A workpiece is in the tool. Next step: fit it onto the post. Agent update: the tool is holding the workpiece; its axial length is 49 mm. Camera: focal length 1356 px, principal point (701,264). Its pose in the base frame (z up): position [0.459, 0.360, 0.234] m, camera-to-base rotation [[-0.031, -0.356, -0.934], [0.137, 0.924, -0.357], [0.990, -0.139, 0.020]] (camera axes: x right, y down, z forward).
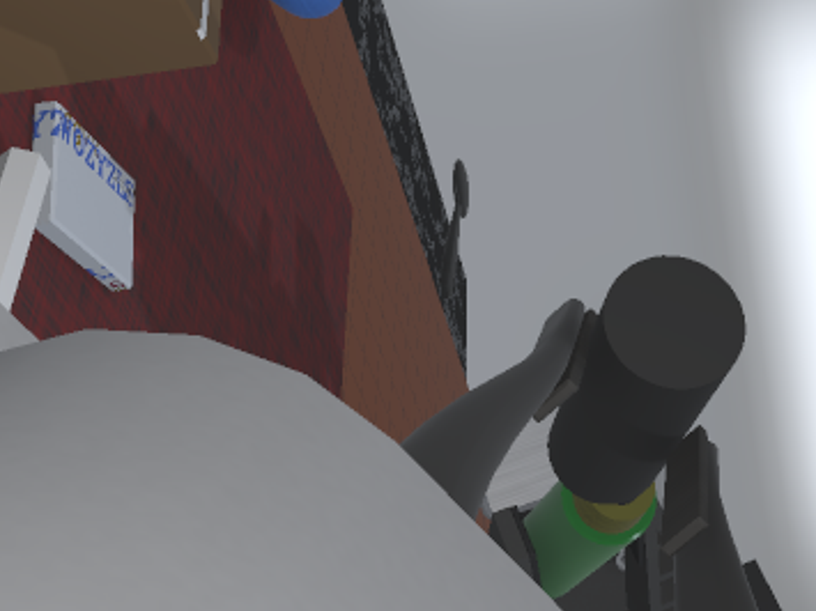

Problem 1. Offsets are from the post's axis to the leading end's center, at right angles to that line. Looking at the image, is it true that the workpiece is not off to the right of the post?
Yes

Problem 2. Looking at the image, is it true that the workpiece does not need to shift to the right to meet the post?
No

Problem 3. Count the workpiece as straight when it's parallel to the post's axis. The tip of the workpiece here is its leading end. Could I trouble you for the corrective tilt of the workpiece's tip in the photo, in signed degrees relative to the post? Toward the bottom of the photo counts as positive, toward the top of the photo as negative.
-3.4°

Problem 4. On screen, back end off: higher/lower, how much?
Higher, 3.4°

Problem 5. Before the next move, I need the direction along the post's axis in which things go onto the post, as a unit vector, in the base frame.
[-0.94, 0.00, -0.34]

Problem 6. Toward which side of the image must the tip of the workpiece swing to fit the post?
Left

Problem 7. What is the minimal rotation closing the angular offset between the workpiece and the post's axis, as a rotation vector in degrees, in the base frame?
[-1, -3, 4]

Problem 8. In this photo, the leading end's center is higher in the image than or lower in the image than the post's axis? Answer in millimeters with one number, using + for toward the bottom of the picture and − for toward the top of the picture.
+3

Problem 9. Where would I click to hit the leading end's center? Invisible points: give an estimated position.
(605,448)

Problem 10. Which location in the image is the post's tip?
(628,478)

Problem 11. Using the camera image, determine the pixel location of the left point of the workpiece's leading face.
(547,444)

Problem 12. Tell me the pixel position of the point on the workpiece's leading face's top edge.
(606,393)

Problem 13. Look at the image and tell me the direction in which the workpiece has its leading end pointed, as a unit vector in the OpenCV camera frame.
[-0.24, 0.44, 0.86]

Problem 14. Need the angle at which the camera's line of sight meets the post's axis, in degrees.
20.7 deg

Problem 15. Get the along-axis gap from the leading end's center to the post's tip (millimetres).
29 mm

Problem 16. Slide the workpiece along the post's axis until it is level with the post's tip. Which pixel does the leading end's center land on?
(564,492)

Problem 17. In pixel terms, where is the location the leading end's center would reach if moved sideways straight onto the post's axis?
(676,433)
